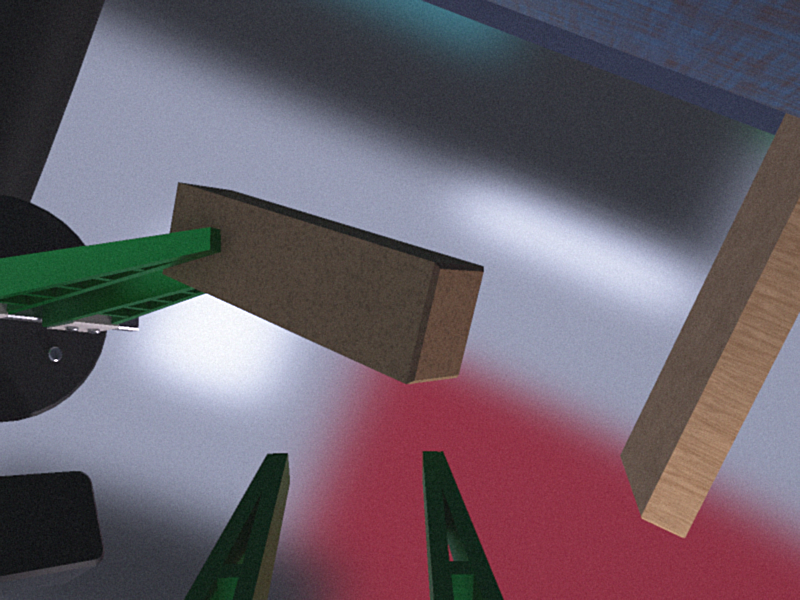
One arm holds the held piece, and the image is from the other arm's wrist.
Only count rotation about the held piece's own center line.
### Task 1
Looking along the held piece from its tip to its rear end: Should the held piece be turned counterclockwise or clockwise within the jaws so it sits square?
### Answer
Clockwise

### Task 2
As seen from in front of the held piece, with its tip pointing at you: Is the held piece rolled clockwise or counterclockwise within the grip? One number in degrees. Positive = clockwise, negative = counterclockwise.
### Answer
-7

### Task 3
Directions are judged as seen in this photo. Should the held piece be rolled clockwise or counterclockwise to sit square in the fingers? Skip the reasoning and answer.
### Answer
Clockwise
